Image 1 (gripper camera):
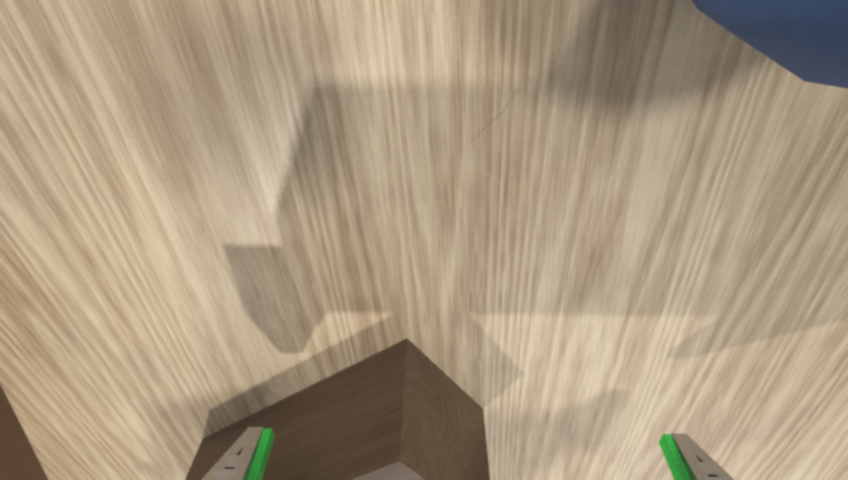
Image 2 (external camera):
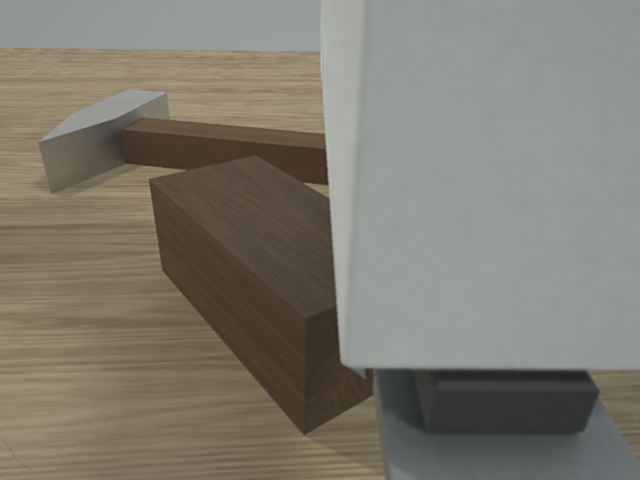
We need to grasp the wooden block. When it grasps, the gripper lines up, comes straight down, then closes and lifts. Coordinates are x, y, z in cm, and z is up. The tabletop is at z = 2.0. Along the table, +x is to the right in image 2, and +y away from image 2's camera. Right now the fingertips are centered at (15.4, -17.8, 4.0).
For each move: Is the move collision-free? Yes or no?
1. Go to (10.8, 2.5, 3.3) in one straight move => No
